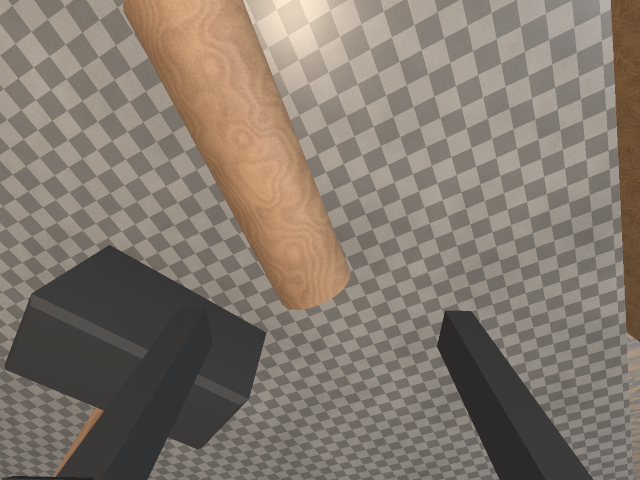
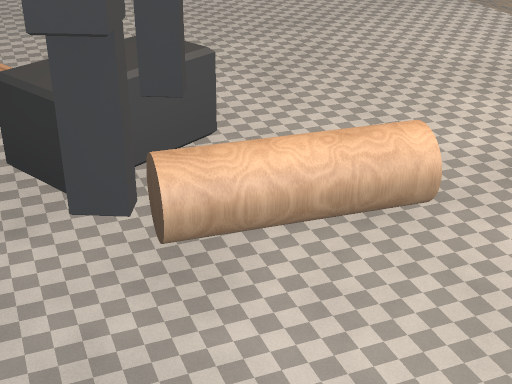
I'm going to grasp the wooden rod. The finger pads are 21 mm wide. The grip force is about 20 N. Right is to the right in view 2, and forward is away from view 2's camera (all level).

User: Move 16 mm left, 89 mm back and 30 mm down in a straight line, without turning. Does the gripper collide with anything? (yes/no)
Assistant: yes
